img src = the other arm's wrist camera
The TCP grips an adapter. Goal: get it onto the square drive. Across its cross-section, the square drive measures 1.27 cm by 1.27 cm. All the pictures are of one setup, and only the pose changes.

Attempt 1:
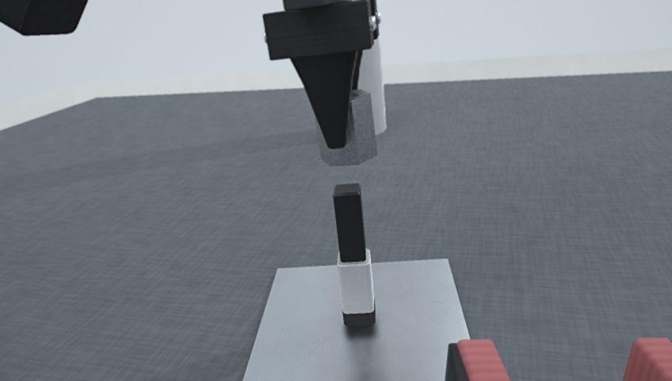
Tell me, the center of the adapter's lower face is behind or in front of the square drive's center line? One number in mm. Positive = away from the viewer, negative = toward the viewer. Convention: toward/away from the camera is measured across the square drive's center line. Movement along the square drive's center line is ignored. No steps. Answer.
-0.2
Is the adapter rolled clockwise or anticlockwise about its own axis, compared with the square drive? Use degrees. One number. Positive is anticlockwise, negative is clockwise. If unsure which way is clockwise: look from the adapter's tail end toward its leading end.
22
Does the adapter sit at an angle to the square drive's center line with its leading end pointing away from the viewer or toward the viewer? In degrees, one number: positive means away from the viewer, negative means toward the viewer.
-1

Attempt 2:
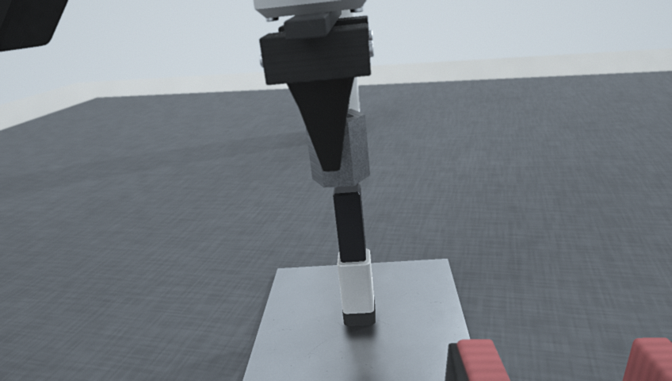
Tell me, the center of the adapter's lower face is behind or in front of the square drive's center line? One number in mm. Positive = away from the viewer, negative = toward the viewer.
-6.2
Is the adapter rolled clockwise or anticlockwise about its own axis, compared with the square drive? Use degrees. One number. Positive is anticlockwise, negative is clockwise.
28
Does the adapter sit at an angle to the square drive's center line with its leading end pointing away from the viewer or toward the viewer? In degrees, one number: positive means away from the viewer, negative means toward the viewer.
0

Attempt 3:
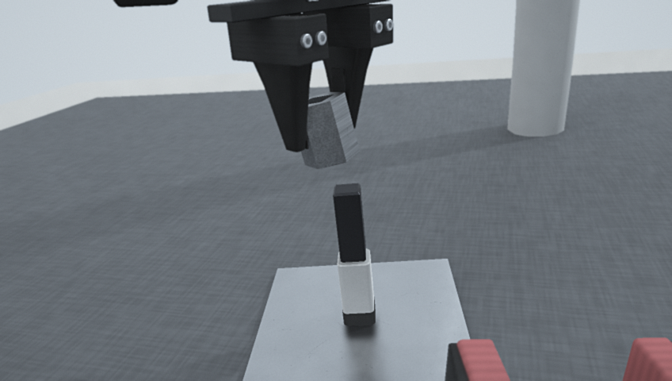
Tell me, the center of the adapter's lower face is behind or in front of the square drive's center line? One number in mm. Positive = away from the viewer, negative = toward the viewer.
4.0
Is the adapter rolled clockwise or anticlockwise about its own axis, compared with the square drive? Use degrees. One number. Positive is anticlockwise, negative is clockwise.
-26
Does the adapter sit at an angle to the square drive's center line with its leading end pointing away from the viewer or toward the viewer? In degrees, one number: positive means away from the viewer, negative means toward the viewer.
-2

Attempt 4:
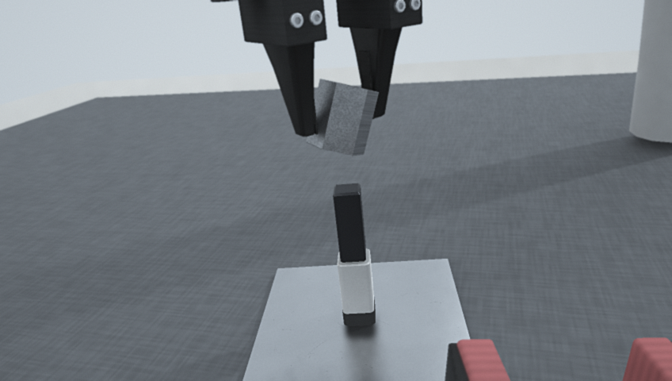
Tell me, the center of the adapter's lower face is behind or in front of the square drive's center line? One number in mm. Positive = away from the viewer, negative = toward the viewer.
-4.4
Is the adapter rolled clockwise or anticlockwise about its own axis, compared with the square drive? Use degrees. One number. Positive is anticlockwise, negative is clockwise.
-23
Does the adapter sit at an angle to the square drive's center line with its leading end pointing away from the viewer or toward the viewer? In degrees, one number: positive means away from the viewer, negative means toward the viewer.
-10
